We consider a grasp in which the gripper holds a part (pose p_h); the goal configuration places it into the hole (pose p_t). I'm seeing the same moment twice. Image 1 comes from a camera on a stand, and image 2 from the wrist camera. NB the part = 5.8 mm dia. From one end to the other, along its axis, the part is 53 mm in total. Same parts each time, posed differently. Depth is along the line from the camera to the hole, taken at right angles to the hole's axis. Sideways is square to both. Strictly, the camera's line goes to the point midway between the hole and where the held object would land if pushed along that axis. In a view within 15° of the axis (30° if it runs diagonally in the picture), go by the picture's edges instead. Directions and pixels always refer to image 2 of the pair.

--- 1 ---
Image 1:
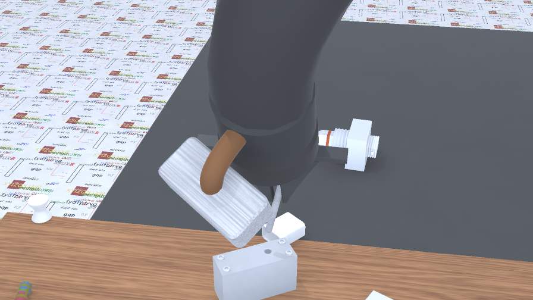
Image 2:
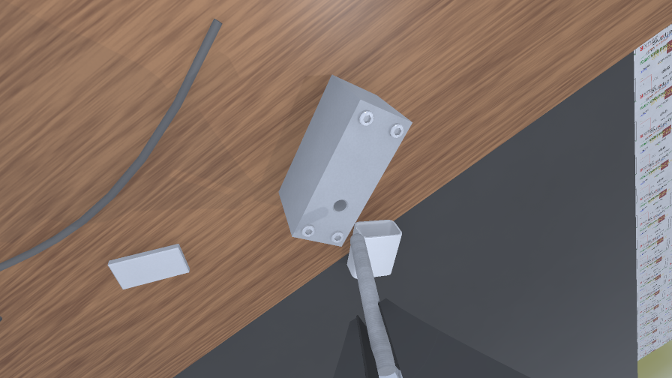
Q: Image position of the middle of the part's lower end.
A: (356, 235)

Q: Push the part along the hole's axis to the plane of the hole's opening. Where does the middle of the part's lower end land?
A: (340, 206)

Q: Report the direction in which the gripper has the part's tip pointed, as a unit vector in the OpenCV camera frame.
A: [-0.11, -0.62, 0.77]

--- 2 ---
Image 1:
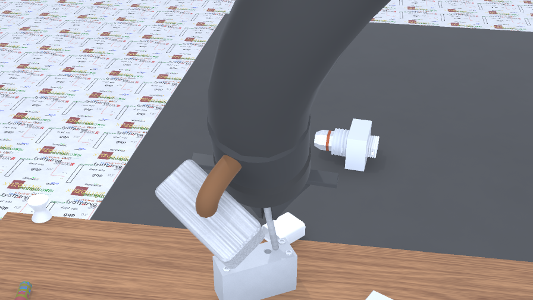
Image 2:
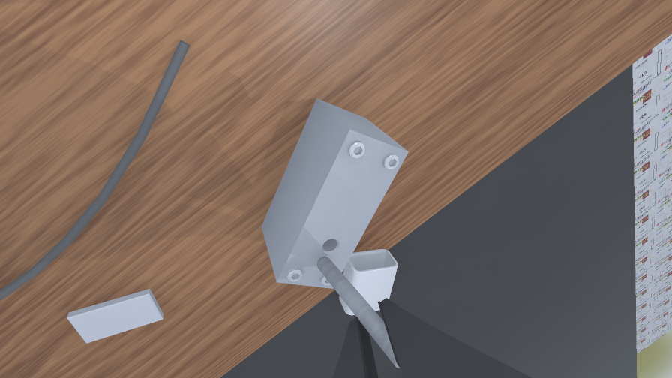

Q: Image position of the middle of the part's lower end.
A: (321, 260)

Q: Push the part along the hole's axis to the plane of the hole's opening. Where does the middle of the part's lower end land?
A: (321, 259)

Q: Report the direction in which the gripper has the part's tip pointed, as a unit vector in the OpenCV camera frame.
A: [-0.47, -0.36, 0.80]
